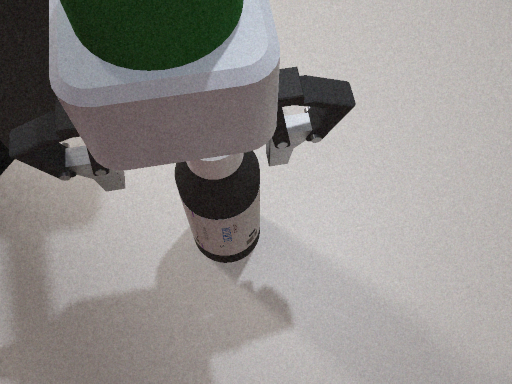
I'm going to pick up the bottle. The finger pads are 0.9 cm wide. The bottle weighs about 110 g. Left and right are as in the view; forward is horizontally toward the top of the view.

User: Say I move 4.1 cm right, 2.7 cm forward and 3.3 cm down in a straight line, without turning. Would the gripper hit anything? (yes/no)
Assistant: yes
